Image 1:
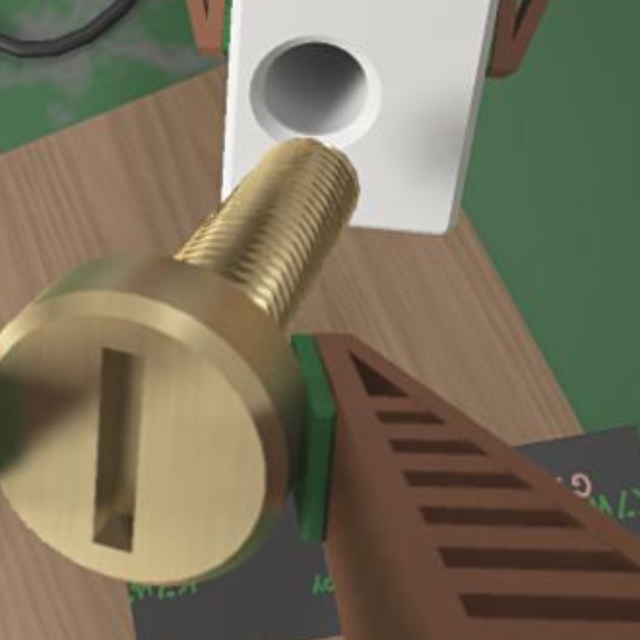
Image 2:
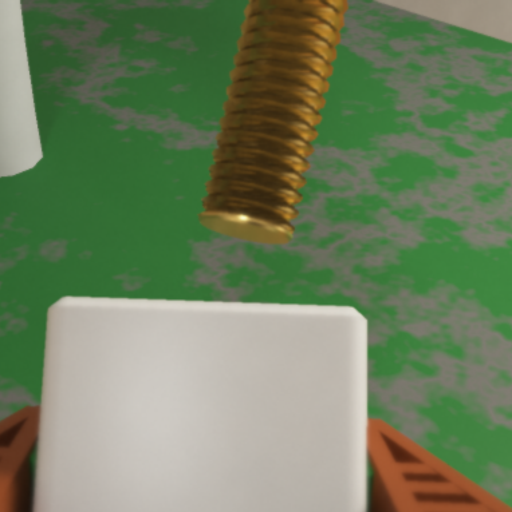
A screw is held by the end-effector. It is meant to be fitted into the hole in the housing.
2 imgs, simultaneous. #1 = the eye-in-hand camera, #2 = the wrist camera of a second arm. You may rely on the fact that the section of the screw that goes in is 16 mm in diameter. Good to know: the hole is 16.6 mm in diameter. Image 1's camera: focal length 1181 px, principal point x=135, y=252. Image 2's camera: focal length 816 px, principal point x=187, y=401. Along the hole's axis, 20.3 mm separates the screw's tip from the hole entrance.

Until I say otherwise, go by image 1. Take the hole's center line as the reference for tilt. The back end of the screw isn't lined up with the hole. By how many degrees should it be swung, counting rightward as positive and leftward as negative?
+11°

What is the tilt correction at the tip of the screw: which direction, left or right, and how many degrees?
Left, 11°

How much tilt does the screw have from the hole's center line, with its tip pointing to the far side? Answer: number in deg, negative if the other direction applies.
12

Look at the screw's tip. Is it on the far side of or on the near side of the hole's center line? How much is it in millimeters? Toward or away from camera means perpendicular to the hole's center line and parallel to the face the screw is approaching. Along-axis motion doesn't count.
far side, 4.5 mm

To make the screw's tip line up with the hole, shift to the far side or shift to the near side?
near side
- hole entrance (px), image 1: x=314, y=96
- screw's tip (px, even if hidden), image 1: x=307, y=187
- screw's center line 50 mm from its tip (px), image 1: x=205, y=330
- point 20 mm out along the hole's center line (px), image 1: x=308, y=159
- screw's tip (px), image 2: x=244, y=231
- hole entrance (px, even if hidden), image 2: x=243, y=348
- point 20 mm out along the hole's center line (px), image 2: x=247, y=222
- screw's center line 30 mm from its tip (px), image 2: x=287, y=46
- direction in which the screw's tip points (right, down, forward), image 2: [-0.22, 0.97, 0.04]
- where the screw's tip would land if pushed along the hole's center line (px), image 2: x=240, y=355
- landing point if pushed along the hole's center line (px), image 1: x=313, y=121

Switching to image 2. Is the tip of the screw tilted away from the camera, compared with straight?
Yes

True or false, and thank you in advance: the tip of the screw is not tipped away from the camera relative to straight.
False
